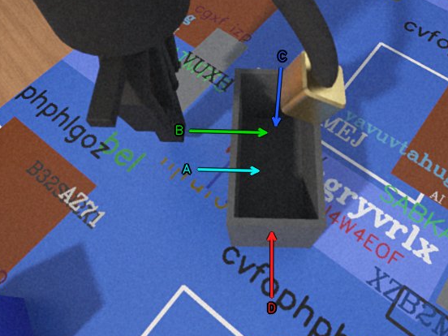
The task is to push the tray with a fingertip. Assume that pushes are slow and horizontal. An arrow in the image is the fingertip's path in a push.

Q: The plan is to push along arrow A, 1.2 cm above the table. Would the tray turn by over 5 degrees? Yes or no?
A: No

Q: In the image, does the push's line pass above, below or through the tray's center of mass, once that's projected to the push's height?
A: Through it

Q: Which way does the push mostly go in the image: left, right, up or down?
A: right
